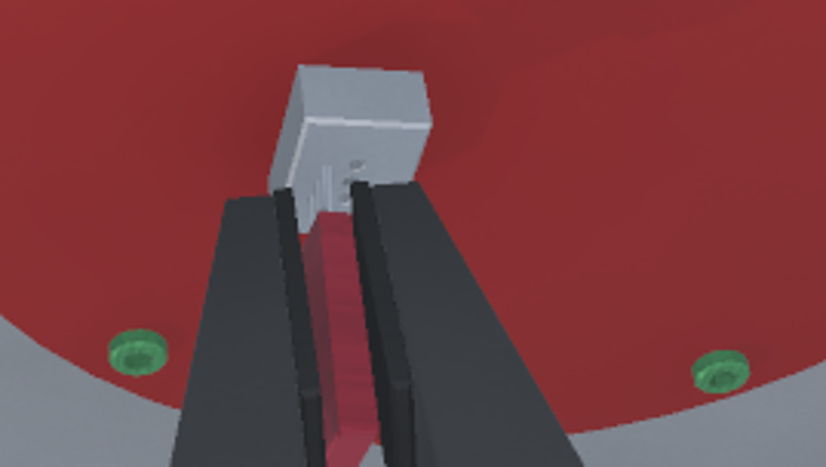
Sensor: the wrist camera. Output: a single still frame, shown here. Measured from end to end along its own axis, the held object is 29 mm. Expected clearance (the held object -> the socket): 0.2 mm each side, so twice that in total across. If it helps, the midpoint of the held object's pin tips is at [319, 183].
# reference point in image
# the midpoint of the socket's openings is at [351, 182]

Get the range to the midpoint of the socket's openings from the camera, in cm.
17.8 cm

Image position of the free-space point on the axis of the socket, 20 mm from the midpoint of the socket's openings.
[375, 355]

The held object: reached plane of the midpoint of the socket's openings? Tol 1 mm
Yes

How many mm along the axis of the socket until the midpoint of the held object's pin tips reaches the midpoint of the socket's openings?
0.4 mm

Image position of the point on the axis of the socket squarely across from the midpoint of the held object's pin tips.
[351, 185]

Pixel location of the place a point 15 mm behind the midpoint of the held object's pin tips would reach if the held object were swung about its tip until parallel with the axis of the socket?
[335, 311]

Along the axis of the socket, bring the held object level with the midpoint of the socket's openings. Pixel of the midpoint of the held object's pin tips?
[318, 180]

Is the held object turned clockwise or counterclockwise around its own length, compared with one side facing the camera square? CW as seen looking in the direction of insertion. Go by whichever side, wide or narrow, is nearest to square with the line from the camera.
Clockwise

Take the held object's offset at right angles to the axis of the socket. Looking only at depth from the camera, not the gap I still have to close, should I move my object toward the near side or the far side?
Toward the far side.

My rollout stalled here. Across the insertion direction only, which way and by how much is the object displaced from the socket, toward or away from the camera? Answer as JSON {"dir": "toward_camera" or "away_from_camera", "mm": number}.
{"dir": "toward_camera", "mm": 1.0}

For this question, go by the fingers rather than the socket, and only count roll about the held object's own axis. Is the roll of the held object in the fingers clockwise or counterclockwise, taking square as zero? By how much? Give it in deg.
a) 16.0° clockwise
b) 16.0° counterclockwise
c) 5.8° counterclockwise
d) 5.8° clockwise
a

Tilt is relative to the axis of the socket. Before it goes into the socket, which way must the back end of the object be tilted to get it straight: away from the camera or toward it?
The back end must be tilted 4.0° toward the camera.

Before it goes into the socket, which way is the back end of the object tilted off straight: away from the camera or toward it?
The back end is tilted 4.0° away from the camera.
